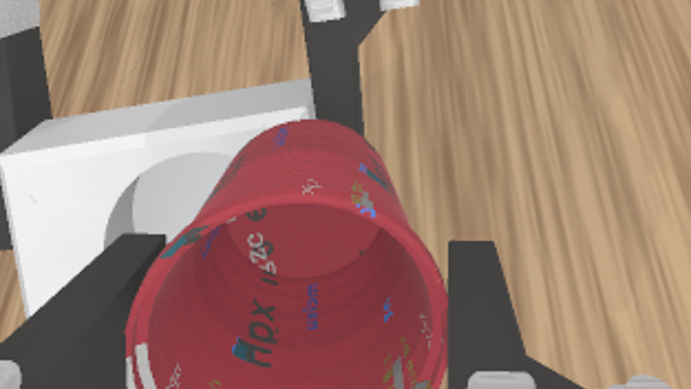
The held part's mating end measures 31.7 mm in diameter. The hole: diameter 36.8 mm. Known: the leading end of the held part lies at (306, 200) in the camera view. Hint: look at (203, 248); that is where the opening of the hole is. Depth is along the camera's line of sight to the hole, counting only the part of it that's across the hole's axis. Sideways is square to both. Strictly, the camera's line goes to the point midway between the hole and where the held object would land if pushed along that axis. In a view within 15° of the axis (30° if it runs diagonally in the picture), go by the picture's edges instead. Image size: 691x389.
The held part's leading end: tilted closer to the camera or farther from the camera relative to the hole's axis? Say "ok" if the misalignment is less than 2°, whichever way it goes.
Closer
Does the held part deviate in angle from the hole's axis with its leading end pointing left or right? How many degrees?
Left, 6°
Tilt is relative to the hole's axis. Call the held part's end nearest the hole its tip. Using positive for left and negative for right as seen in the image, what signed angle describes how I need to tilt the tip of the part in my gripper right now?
-6°
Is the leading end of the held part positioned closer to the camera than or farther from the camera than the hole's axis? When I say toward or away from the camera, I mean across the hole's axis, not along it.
Closer
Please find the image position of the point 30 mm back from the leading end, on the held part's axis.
(295, 313)
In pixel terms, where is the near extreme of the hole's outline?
(239, 158)
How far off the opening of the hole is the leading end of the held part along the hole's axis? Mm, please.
1.9 mm
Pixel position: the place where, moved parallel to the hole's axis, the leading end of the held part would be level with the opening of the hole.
(307, 195)
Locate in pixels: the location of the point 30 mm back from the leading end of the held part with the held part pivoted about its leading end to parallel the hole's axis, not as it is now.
(279, 299)
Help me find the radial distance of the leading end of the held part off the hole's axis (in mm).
21.7 mm
